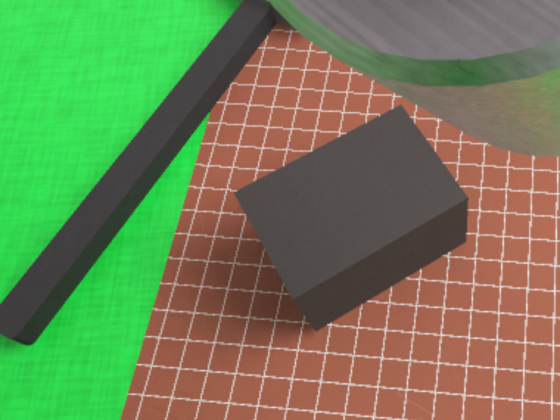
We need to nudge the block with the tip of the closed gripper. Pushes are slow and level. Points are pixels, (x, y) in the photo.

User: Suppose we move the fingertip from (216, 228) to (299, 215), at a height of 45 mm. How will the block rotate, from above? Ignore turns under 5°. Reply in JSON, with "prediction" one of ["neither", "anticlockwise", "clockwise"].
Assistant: {"prediction": "neither"}
